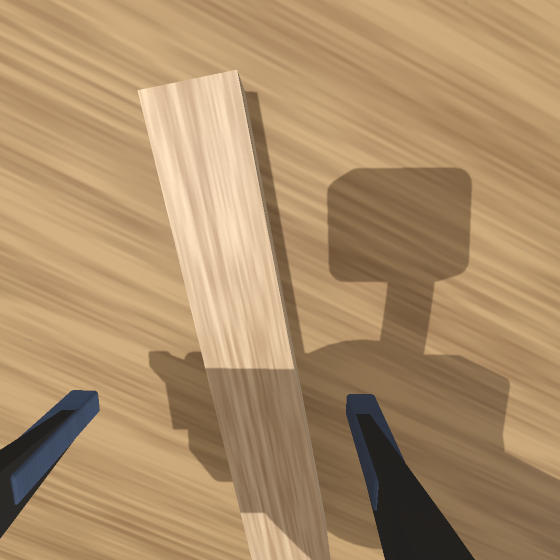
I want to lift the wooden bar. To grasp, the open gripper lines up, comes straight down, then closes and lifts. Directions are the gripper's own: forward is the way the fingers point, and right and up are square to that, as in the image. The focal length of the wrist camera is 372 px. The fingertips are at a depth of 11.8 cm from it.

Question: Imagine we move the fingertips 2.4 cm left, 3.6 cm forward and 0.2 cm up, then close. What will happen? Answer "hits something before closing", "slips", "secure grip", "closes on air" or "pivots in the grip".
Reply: hits something before closing
